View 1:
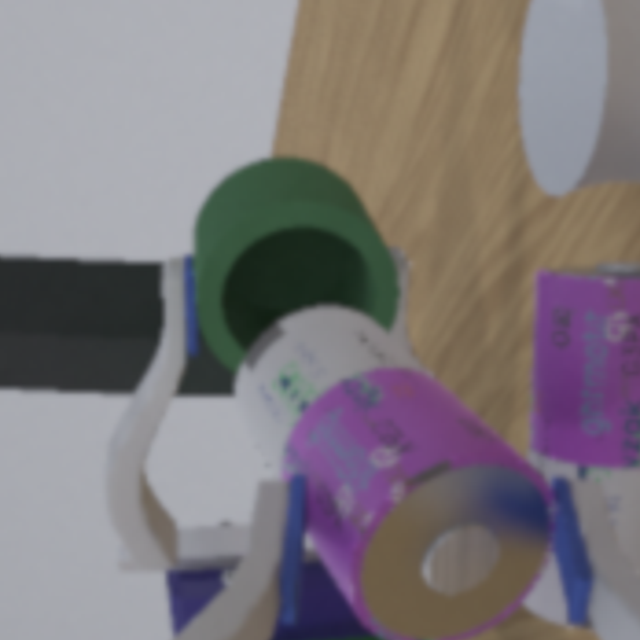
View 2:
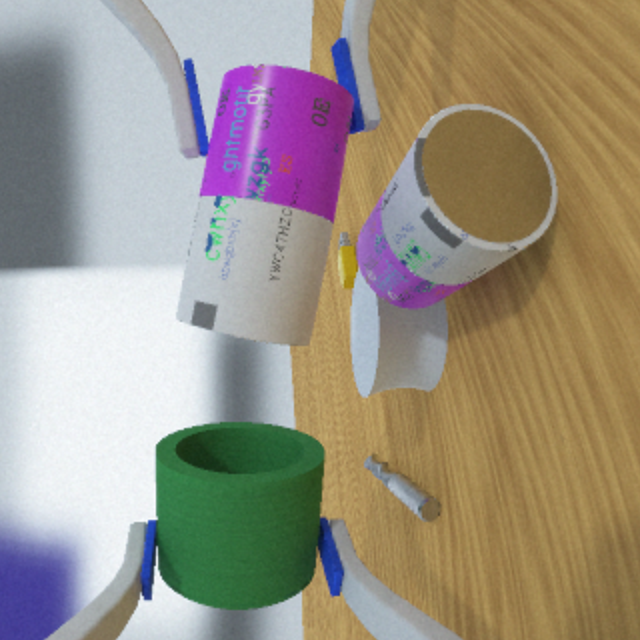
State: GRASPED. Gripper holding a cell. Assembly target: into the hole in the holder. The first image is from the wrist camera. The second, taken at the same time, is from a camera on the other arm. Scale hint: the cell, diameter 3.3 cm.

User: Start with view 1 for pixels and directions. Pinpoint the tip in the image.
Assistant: (318, 387)

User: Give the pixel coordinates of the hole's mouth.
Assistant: (299, 299)

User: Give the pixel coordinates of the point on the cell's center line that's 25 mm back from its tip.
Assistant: (366, 445)

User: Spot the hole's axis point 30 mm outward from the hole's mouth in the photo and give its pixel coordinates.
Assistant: (318, 362)

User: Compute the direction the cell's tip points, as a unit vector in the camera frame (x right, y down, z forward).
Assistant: [-0.36, -0.17, 0.92]

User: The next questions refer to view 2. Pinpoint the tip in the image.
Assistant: (242, 331)

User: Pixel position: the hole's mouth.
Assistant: (239, 448)

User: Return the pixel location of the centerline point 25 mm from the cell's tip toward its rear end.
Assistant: (262, 230)

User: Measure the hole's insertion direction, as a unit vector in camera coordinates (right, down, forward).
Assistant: [0.00, 0.99, 0.14]

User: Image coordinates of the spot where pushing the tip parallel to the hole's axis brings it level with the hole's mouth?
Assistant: (240, 454)

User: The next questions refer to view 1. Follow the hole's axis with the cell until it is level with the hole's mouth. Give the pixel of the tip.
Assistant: (298, 318)

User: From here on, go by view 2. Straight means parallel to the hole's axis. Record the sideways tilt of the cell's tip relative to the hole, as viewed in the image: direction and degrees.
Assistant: Left, 11°

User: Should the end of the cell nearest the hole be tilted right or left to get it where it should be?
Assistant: right

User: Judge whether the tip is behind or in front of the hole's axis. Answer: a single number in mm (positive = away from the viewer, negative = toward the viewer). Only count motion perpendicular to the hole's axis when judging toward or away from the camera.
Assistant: -4.5

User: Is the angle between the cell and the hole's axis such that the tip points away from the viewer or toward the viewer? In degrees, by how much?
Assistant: Toward, 4°

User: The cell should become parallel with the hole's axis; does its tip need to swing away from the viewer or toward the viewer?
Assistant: Away

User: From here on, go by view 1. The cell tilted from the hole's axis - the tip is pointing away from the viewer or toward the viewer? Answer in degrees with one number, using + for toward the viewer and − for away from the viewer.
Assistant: 0

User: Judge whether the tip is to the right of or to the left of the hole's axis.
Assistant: Left

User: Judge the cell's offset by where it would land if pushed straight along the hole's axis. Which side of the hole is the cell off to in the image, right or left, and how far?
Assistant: Left, 1.3 mm
